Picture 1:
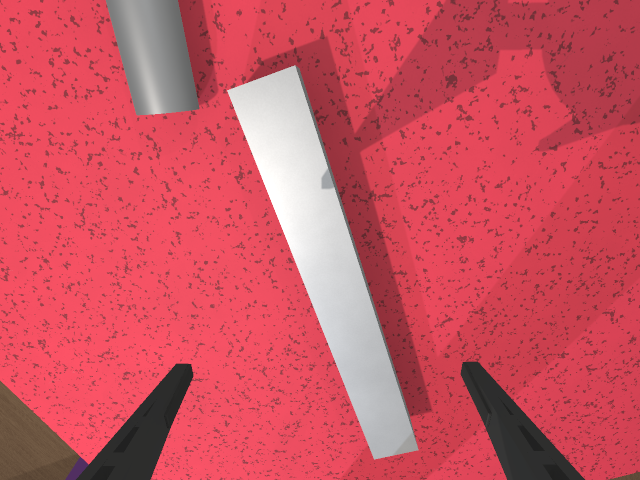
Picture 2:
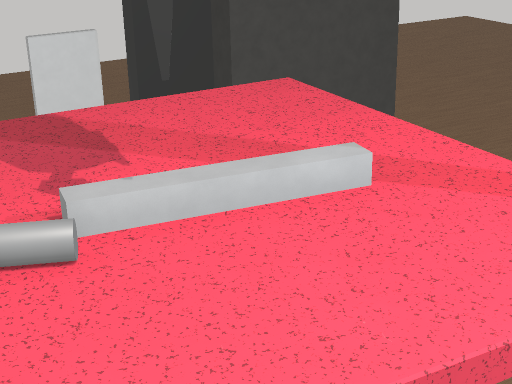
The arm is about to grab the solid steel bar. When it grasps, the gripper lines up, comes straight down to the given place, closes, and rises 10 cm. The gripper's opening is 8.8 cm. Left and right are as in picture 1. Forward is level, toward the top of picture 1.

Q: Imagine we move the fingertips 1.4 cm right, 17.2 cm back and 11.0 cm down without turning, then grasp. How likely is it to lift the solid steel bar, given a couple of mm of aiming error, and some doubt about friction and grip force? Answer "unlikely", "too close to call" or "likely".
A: unlikely

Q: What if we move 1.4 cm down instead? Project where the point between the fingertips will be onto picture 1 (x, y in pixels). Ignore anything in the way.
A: [325, 340]

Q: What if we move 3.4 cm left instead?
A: [221, 368]
